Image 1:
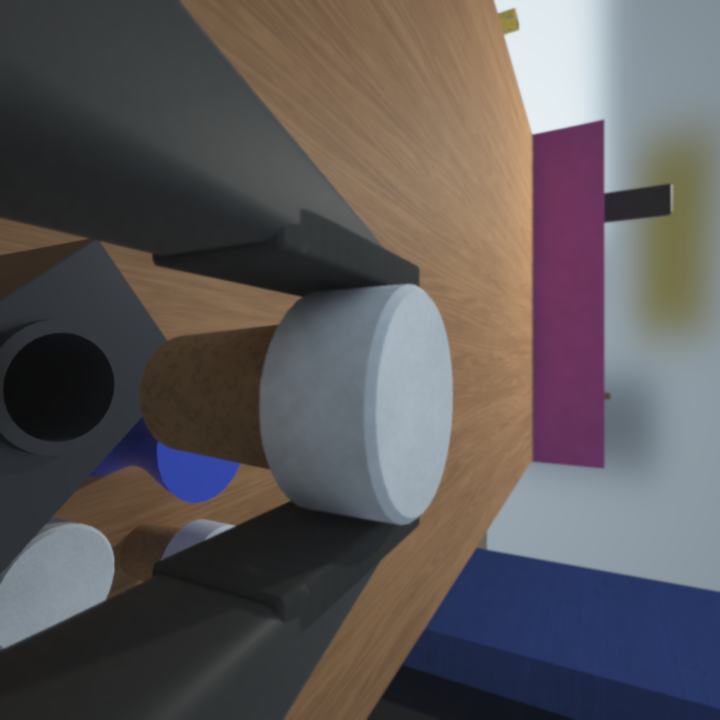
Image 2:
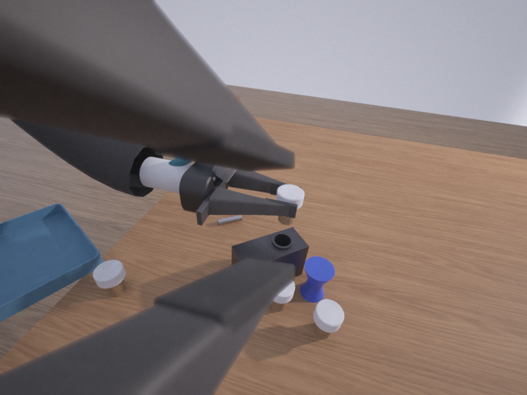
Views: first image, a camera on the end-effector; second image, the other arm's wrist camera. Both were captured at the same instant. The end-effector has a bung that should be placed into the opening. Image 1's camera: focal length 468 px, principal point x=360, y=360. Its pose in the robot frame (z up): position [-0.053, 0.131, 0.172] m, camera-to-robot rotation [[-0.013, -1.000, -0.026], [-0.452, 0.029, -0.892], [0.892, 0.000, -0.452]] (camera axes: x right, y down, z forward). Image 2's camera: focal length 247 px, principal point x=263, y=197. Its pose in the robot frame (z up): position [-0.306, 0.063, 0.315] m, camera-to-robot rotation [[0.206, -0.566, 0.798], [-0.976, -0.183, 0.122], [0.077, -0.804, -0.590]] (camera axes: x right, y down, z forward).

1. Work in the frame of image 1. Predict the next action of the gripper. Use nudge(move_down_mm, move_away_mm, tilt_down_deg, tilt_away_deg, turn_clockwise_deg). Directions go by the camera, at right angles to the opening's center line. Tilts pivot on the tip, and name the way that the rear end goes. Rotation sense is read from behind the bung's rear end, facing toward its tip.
nudge(0.0, 0.1, 0, 0, 0)
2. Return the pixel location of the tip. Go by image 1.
x=189, y=392
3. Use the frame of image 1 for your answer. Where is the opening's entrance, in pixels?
x=64, y=386
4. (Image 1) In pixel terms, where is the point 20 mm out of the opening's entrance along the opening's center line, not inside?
x=124, y=389
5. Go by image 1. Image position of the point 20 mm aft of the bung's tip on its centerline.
x=278, y=396
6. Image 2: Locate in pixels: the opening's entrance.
x=282, y=240
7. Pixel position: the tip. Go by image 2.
x=286, y=219
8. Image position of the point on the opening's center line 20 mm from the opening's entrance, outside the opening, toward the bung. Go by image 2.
x=284, y=229
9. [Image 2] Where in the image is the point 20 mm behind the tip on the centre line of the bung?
x=288, y=207
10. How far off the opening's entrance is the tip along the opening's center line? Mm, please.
37.9 mm
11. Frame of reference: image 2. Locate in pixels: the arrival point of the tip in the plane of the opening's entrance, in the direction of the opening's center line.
x=282, y=240
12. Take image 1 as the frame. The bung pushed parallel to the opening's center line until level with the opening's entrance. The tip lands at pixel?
x=64, y=386
